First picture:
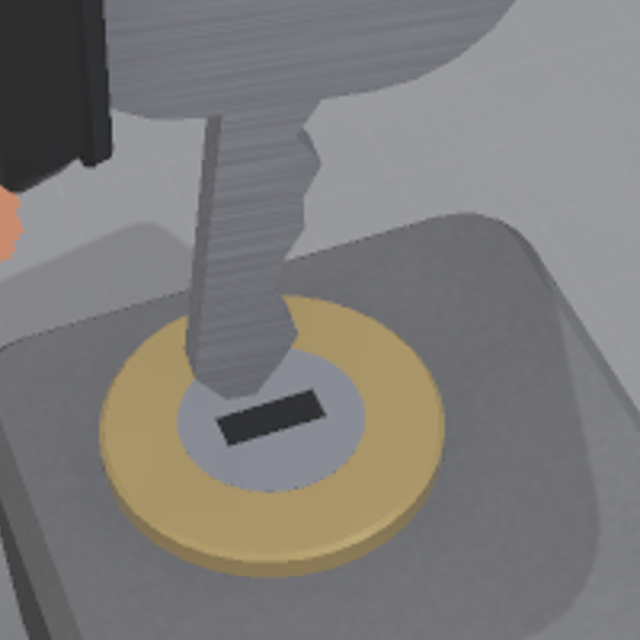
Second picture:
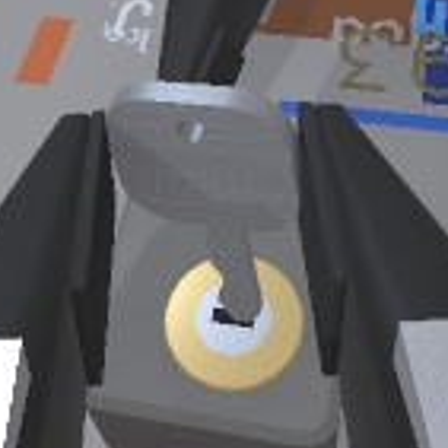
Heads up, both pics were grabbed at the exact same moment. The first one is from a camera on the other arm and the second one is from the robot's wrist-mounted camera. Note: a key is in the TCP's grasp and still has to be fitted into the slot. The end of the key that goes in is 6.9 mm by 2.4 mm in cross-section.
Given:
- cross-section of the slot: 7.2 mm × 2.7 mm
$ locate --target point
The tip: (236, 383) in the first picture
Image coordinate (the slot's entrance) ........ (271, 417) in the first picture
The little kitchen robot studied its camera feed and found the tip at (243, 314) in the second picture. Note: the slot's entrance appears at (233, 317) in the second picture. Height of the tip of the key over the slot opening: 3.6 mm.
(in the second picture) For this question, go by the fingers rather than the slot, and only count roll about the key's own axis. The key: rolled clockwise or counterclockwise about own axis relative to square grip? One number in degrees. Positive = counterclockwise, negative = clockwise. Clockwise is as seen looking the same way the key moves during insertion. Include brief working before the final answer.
Across its tip, its midline runs from (237, 313) to (249, 315)
Square in the fingers, that would run from (237, 315) to (249, 314)
So it's rolled about 17° clockwise
Answer: -17

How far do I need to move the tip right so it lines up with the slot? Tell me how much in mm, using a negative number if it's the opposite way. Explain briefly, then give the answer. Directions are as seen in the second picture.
Tip at (243, 314), slot at (233, 317)
Gap along the axis ≈ 3.6 mm
Pushed straight in, it lands at (244, 323)
Its miss has a component of 10.5 px right
Scale that way ≈ 5.94 px/mm
Offset = 10.5 / 5.94 = 1.8 mm
Answer: -1.8

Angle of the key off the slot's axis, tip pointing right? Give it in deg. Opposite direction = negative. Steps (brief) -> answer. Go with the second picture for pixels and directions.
Tip at (243, 314)
50 mm back along its center line: (190, 103)
If it were straight, that would be at (220, 138)
The difference has a component of 25.1 px left
At about 8.12 px/mm, that's 25.1 / 8.12 = 3.1 mm
Its tail end leans asin(3.1 / 50) = 4° that way, so its tip points right
Answer: 4

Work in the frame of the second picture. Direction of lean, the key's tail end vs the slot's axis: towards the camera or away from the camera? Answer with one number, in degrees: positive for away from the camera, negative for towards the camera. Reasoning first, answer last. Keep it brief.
Tip at (243, 314)
50 mm back along its center line: (190, 103)
If it were straight, that would be at (220, 138)
The difference has a component of 41.1 px away from the camera
At about 6.52 px/mm, that's 41.1 / 6.52 = 6.3 mm
Its tail end leans asin(6.3 / 50) = 7° that way, so its tip points towards the camera
Answer: 7

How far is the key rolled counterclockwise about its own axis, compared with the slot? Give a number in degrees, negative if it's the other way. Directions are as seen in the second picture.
-3

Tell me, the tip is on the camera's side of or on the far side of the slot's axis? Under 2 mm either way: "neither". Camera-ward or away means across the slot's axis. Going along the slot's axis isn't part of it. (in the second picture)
neither

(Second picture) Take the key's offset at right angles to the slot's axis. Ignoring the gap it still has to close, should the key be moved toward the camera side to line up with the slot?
No
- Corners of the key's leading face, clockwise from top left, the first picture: (216, 371), (245, 366), (256, 394), (226, 400)
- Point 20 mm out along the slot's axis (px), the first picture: (262, 197)
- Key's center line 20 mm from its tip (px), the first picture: (265, 166)
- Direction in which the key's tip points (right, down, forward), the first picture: [-0.08, 0.49, 0.87]
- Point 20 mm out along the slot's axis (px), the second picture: (224, 261)
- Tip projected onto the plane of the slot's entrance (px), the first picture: (238, 418)
